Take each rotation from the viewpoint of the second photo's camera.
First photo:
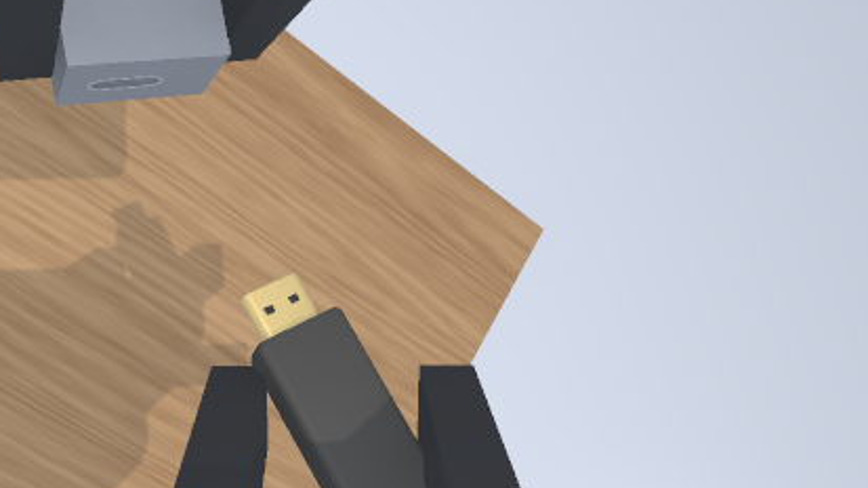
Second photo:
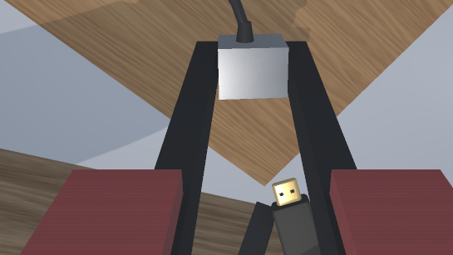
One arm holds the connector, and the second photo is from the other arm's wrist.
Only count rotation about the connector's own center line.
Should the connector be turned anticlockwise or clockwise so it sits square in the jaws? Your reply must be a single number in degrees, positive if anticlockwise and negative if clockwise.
-16
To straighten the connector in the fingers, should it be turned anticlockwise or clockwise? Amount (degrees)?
clockwise, 16°
